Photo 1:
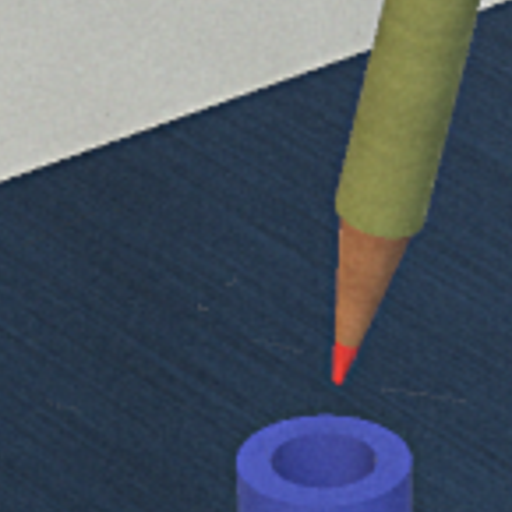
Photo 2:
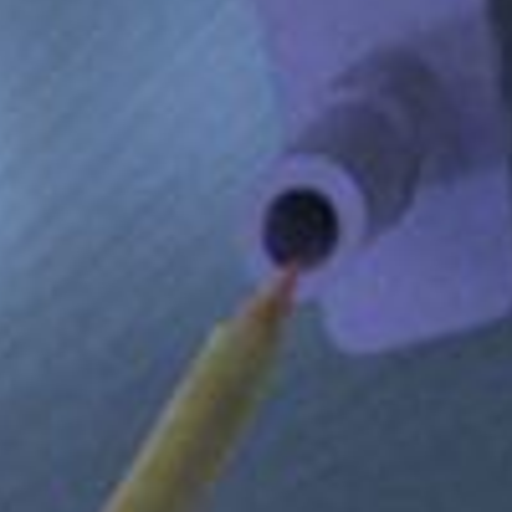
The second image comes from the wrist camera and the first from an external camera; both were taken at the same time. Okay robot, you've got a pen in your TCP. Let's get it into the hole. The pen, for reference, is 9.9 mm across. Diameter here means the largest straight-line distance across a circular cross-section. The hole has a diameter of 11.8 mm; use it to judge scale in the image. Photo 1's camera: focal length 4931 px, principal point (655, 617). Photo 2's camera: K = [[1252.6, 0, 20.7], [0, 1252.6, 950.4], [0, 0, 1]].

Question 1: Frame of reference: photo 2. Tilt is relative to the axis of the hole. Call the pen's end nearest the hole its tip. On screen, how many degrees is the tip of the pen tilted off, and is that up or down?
13°, up

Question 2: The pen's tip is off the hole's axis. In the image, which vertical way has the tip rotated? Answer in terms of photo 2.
Up

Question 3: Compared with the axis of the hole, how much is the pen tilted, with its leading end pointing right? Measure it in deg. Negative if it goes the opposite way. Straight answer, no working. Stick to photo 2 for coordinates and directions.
3

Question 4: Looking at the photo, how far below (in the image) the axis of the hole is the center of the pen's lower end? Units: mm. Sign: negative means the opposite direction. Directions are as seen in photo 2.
1.4
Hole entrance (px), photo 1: (323, 460)
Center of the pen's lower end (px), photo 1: (337, 381)
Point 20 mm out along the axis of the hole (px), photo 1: (321, 302)
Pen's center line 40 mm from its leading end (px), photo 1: (413, 74)
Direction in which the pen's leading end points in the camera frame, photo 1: [-0.24, 0.78, 0.58]
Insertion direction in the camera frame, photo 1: [-0.02, 0.84, 0.55]
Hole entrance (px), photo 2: (299, 231)
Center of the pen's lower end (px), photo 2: (297, 263)
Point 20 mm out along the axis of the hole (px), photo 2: (264, 276)
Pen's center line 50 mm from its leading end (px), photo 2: (168, 483)
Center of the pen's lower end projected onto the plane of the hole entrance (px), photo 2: (312, 243)
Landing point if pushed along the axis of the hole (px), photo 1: (338, 450)
